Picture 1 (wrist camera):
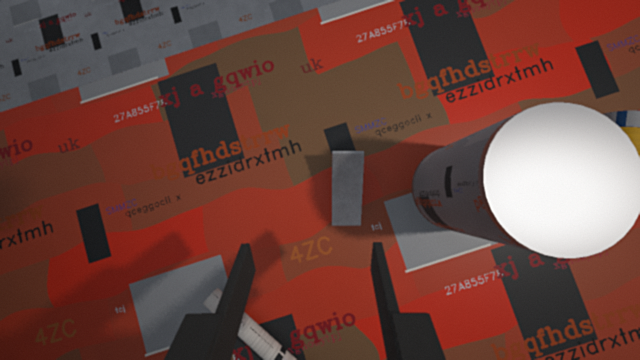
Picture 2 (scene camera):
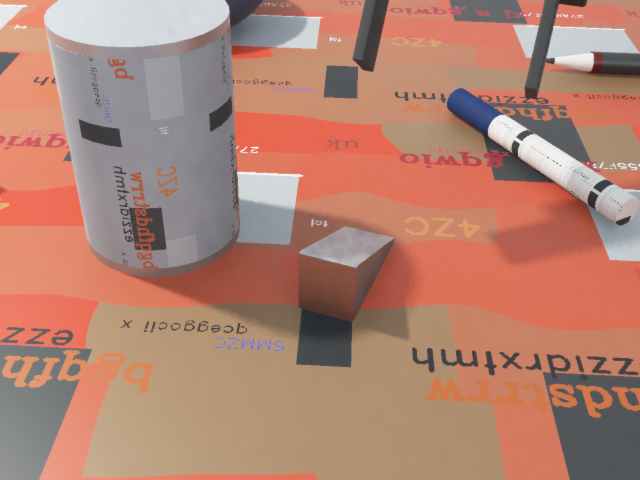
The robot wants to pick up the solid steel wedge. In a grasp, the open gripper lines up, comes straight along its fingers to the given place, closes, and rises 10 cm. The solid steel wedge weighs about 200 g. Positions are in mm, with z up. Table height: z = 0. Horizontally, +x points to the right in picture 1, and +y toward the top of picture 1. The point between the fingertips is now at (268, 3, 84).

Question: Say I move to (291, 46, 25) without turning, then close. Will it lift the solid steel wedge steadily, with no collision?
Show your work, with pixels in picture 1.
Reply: Open fingertips: (302, 187) and (386, 186)
Their height above the table: 25 mm
Way in: clear.
Between the pads: nothing. They close 5 mm short of it.
Answer: No.
